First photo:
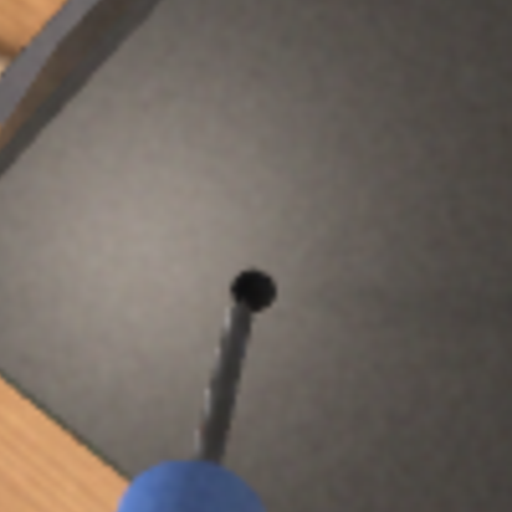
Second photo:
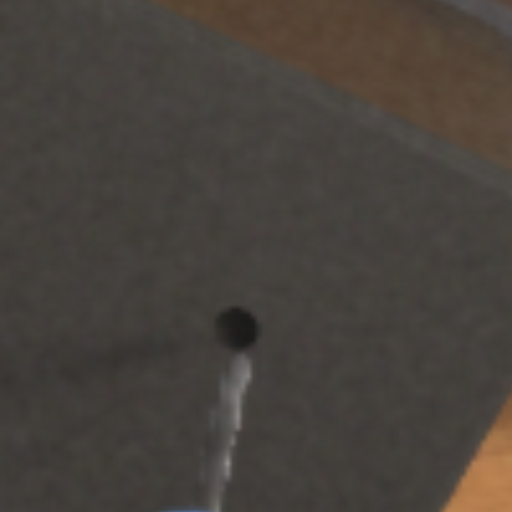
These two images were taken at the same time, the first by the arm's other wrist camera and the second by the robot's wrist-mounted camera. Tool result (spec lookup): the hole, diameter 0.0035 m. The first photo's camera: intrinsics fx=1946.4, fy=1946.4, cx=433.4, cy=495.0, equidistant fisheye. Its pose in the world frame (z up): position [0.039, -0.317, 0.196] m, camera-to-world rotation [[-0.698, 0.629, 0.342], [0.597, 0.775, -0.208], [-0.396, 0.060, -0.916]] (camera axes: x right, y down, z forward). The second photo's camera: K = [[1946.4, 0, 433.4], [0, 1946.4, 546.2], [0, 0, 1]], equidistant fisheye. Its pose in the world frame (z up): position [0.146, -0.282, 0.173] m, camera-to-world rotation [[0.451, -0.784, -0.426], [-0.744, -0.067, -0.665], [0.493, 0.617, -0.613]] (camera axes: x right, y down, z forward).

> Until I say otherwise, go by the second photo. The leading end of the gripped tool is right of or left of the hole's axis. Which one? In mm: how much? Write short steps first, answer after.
Tip at (239, 352), hole at (236, 329)
Gap along the axis ≈ 3.6 mm
Pushed straight in, it lands at (244, 334)
Its miss has a component of 9.2 px right
Scale that way ≈ 13.03 px/mm
Offset = 9.2 / 13.03 = 0.7 mm
=> Right, 0.7 mm
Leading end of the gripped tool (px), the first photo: (243, 301)
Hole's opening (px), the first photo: (253, 290)
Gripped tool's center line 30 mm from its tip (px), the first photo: (200, 491)
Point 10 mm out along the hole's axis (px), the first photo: (242, 343)
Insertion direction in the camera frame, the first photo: [0.00, -0.48, 0.88]
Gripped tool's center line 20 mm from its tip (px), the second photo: (213, 471)
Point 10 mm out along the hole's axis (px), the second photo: (223, 381)
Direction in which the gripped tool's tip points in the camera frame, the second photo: [0.00, -0.48, 0.88]
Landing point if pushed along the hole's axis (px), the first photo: (247, 283)
